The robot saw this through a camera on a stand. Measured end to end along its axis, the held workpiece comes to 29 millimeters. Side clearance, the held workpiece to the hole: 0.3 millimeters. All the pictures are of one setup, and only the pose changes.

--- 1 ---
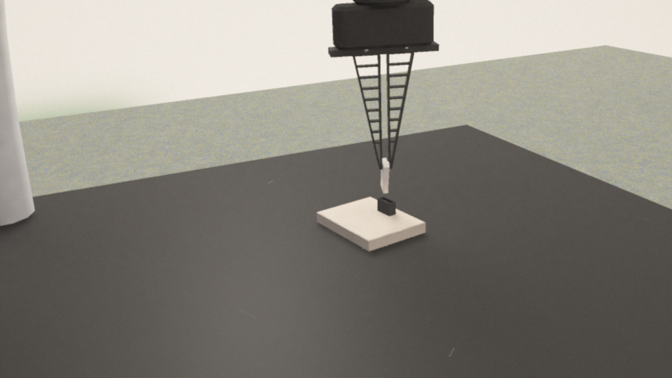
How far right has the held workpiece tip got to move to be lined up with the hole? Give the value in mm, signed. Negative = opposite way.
1.8
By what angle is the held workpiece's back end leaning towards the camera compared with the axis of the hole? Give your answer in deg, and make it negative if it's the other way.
13

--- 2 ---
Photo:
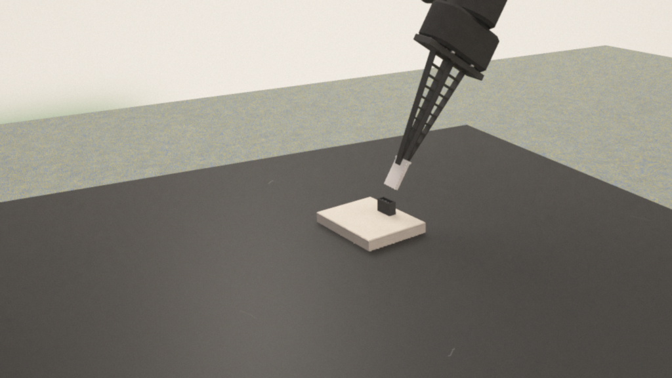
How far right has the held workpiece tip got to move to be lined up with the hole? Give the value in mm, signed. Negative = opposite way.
-4.1
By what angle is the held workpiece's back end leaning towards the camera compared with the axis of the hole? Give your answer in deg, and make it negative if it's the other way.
-17
